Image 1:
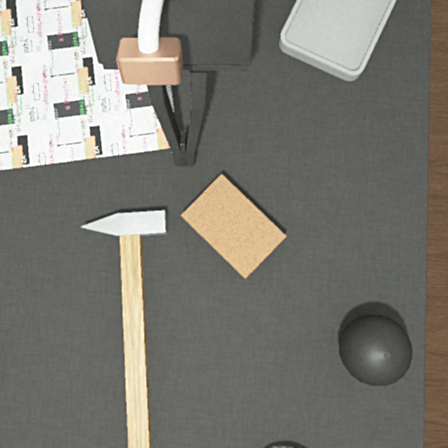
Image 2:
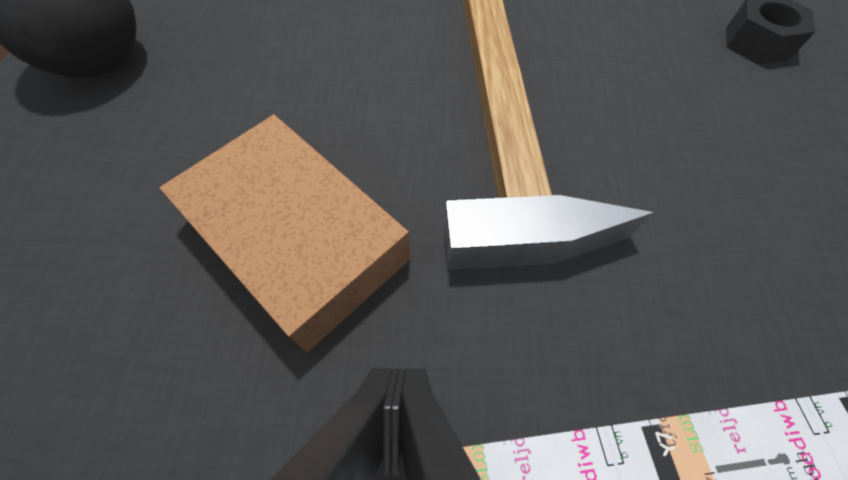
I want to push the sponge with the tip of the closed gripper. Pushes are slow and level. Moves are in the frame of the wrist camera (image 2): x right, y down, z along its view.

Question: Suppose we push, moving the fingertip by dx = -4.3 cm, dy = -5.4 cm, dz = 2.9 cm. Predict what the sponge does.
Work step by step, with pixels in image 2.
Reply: The push goes from [398, 396] to [306, 251].
In image 2, it goes mostly up.
The center of mass is at [289, 224].
The push's line passes through the center of mass.
Pushing up, through the center of mass, slides it with almost no turn.
Answer: It slides along with almost no turn.

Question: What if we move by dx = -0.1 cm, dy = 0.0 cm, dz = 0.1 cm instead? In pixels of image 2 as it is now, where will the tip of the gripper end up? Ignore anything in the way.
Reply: [396, 395]

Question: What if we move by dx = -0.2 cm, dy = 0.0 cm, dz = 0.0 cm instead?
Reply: [392, 396]

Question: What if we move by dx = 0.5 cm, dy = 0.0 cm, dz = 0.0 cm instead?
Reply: [410, 397]
